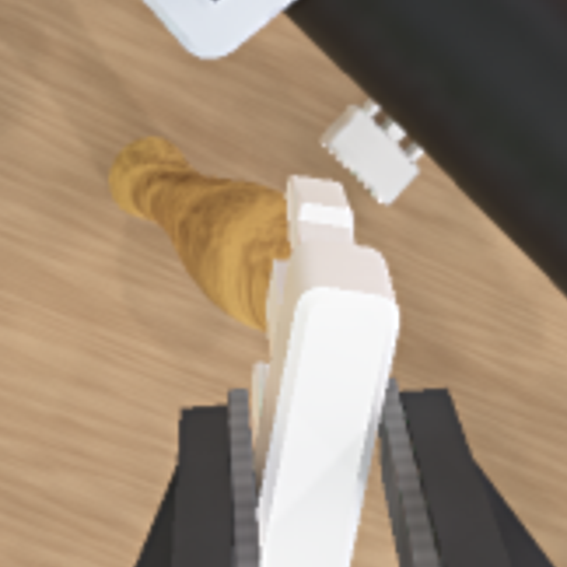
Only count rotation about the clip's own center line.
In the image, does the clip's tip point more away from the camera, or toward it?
Away
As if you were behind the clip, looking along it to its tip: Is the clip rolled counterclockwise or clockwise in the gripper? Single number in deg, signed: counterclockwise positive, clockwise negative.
-14
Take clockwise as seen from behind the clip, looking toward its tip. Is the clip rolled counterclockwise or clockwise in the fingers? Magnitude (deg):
14° clockwise
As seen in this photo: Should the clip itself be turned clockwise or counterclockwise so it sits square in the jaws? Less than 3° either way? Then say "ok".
Counterclockwise
